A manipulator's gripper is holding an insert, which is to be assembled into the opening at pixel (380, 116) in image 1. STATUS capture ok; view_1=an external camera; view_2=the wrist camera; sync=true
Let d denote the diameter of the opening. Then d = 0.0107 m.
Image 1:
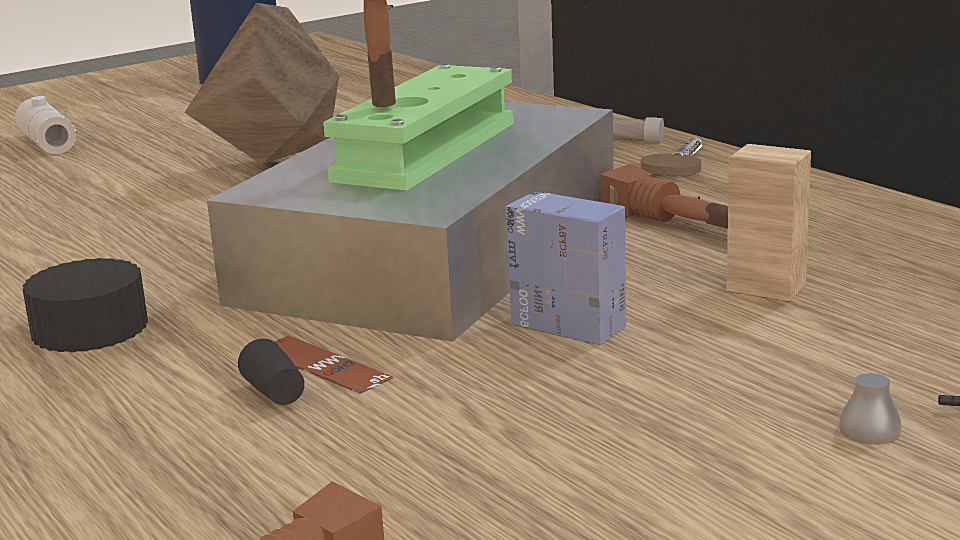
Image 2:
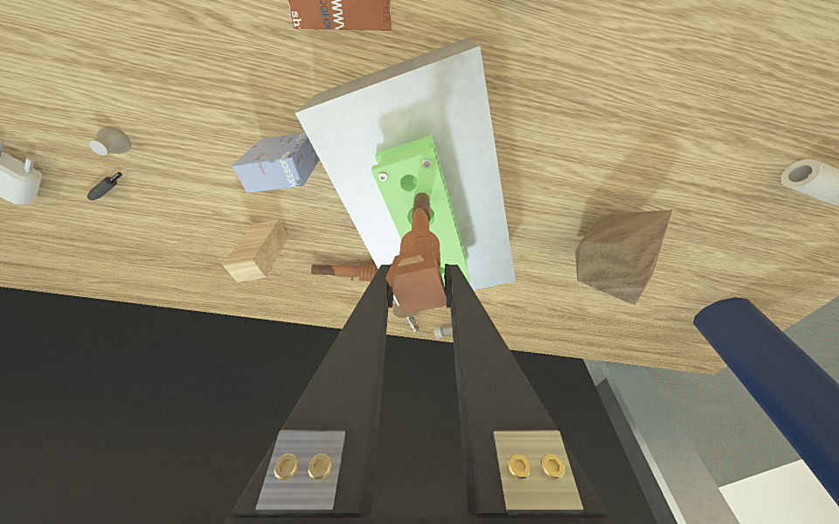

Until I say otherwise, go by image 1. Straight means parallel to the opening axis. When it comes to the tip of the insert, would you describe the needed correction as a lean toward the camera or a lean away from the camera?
Toward

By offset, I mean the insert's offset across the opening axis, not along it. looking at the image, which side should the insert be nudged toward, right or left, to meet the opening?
left

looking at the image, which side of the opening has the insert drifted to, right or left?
right

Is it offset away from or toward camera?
Away

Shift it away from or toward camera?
Toward
